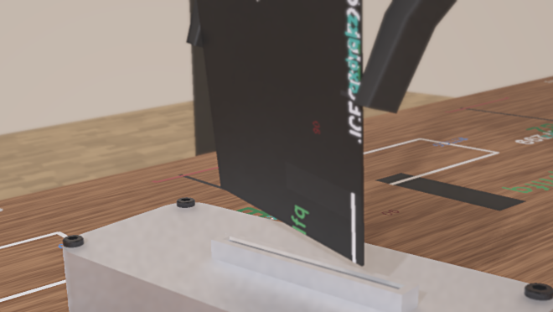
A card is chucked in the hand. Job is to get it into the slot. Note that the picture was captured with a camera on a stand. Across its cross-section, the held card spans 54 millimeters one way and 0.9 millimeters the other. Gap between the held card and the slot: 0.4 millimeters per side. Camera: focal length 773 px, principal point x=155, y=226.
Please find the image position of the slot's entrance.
x=305, y=260
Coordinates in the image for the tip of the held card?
x=285, y=223
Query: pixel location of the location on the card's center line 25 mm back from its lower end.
x=279, y=139
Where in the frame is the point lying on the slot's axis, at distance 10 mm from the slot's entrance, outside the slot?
x=305, y=224
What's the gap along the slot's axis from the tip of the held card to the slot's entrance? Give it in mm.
9.5 mm
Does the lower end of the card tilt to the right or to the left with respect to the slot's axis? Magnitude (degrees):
3° right
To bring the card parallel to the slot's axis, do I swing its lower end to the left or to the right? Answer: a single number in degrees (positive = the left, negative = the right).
+3
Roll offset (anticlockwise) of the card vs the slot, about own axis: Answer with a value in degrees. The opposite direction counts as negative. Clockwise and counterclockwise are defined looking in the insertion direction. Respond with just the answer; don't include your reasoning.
-10
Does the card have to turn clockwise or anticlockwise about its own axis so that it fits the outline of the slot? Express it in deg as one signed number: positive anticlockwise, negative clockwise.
+10
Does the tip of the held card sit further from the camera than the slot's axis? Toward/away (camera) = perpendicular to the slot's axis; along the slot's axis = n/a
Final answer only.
yes
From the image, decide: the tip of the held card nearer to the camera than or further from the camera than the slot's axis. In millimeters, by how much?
2.2 mm further
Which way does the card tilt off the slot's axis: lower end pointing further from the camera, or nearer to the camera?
further
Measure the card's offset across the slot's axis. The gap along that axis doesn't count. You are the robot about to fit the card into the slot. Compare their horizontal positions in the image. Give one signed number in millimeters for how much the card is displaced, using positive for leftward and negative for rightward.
+5.1 mm
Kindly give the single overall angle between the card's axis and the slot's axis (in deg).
16
